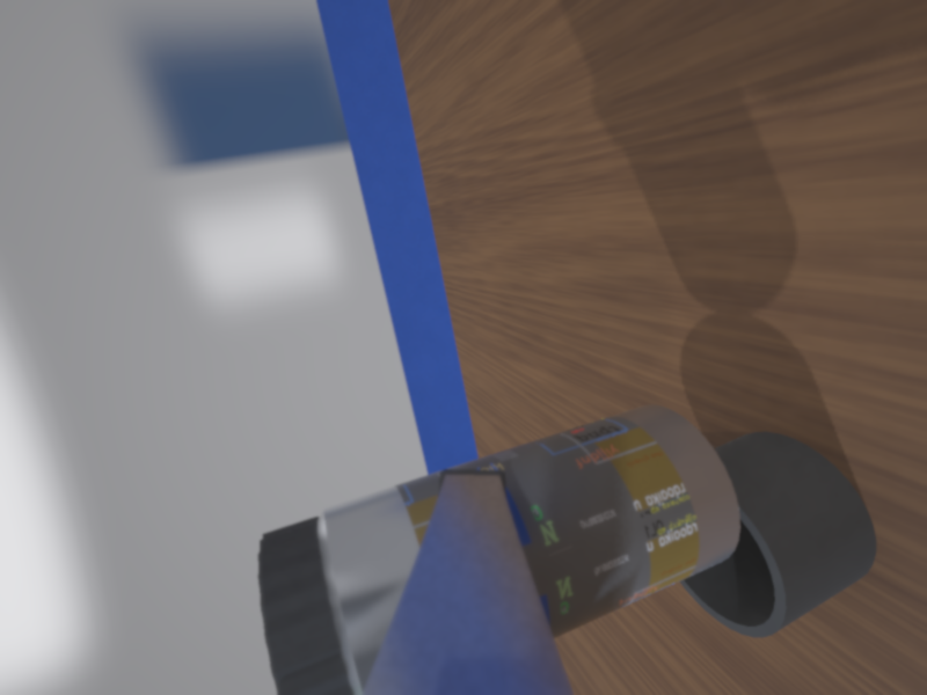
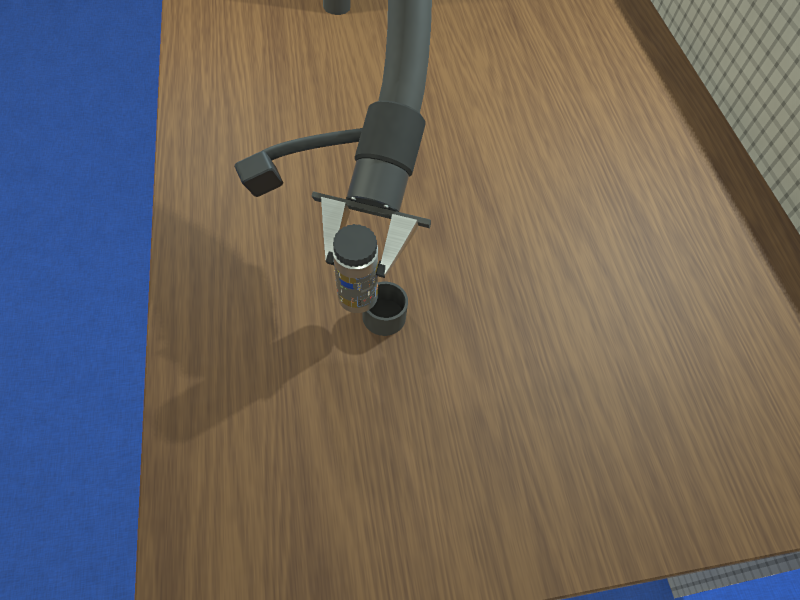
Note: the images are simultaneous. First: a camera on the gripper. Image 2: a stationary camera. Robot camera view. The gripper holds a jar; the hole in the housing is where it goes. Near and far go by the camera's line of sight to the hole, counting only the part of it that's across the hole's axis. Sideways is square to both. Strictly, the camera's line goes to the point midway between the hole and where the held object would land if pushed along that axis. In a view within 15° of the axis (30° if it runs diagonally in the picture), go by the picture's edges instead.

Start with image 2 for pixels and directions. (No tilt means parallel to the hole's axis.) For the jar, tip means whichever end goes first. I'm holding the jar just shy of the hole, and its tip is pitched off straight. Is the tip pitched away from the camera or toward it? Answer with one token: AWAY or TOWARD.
AWAY
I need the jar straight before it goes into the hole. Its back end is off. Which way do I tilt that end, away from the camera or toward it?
Away from the camera.
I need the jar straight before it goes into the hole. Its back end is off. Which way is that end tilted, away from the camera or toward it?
Toward the camera.
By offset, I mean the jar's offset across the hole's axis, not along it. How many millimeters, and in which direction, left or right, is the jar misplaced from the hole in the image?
31.8 mm, left
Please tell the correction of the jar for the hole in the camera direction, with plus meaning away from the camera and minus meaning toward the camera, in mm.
+3.2 mm
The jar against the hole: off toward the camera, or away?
toward the camera
